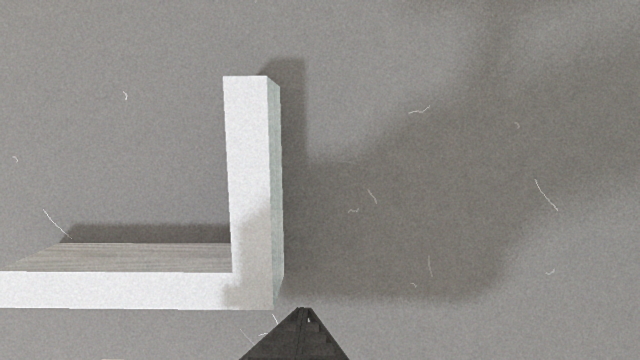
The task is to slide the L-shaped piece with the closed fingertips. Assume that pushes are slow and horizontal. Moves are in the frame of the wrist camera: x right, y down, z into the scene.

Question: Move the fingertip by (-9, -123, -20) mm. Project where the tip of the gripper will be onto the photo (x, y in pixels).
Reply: (279, 17)

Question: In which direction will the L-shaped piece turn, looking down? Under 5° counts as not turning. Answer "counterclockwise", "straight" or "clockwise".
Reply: straight

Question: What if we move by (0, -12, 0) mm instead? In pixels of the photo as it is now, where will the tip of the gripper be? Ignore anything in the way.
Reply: (304, 285)

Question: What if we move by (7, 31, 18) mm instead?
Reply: (320, 358)
